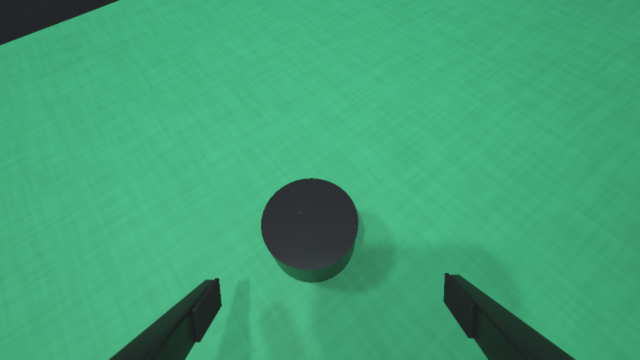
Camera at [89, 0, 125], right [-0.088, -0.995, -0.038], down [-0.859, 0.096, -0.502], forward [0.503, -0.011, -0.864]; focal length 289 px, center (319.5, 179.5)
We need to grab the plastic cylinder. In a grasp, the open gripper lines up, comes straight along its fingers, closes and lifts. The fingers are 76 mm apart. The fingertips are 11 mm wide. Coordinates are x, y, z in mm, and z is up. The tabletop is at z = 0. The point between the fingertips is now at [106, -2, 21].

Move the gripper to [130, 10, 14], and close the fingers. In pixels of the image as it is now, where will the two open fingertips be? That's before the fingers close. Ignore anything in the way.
[201, 235] and [390, 230]

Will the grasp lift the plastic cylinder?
Yes.
